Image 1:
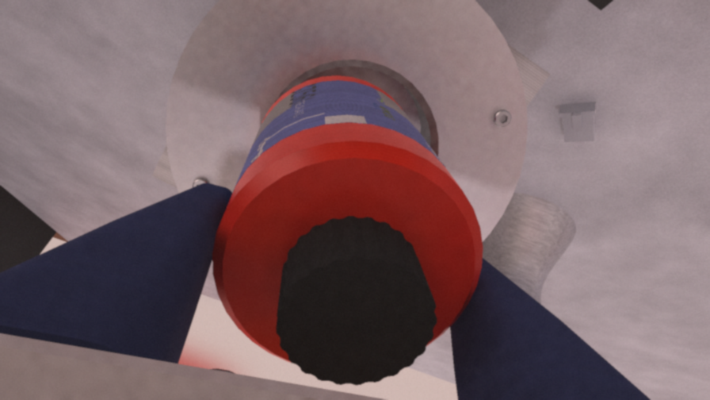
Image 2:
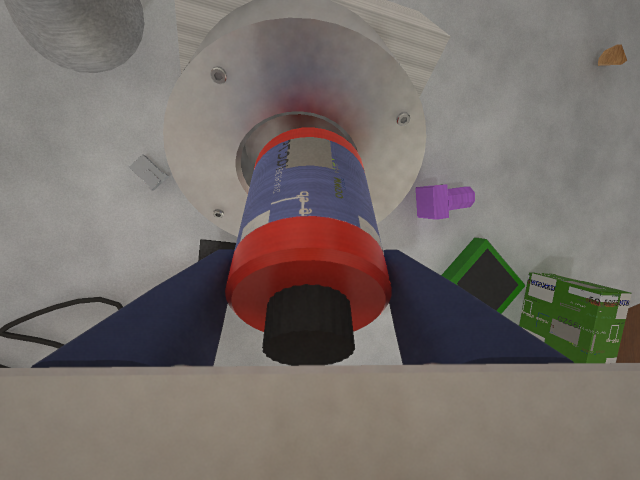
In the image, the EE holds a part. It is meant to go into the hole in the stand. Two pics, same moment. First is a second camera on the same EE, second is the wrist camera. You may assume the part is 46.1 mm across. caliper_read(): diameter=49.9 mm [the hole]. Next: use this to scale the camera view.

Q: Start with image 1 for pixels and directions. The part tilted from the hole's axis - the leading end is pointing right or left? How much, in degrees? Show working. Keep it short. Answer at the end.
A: Leading end at (336, 155)
50 mm back along its center line: (346, 241)
If it were straight, that would be at (337, 228)
The difference has a component of 8.8 px right
At about 5.27 px/mm, that's 8.8 / 5.27 = 1.7 mm
Its rear end leans asin(1.7 / 50) = 2° that way, so its leading end points left
Answer: 2° left

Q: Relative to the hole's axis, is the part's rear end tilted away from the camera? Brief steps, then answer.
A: Leading end at (336, 155)
50 mm back along its center line: (346, 241)
If it were straight, that would be at (337, 228)
The difference has a component of 13.5 px away from the camera
At about 4.74 px/mm, that's 13.5 / 4.74 = 2.8 mm
Its rear end leans asin(2.8 / 50) = 3° that way, so its leading end points toward the camera
Answer: Yes

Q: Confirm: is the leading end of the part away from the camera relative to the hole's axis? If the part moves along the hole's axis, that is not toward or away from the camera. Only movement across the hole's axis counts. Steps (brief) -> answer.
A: Image 1: leading end at (336, 155), hole at (351, 151)
Image 2: leading end at (309, 177), hole at (298, 171)
Let g be the gap along the axis, d the offset away from image 1's camera, and s the offset to the right in image 1
s ≈ -4.5 mm
In image 1 it looks 0.4 mm out along the axis: 0.27 g + 0.96 d + 0.06 s = 0.4
In image 2 it looks 2.4 mm out along the axis: 0.59 g - 0.76 d + 0.29 s = 2.4
Solving: g = 5.3 mm, d = -0.8 mm
Answer: No

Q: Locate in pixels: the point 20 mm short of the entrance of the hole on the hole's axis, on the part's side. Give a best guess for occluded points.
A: (353, 172)

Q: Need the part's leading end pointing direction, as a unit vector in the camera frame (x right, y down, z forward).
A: [-0.08, -0.42, 0.90]

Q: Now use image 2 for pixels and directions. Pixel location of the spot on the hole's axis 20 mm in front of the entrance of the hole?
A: (299, 202)

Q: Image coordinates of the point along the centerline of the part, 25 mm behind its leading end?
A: (309, 217)

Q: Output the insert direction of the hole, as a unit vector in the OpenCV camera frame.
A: [-0.07, -0.76, 0.65]

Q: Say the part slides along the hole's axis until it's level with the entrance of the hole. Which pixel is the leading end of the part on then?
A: (308, 170)

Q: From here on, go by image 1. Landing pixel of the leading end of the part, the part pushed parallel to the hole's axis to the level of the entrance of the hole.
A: (336, 150)

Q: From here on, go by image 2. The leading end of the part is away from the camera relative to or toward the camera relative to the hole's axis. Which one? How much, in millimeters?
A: 0.7 mm toward

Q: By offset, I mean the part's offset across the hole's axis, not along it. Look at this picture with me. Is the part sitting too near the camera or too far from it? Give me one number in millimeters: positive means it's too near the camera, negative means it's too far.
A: +0.7 mm

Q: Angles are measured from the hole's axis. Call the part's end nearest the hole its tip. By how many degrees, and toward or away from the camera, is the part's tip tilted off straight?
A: 2 degrees, away from the camera.

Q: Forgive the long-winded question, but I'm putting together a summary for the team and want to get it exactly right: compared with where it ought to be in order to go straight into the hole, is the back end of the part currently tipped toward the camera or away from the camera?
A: Toward
